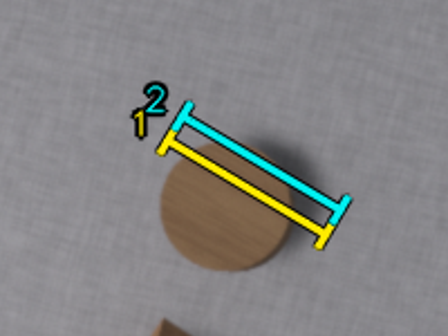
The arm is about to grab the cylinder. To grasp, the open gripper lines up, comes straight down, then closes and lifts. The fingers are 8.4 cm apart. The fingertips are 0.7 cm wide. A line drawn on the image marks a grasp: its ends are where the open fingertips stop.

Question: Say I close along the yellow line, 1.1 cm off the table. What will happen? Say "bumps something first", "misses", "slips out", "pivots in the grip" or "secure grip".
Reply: secure grip
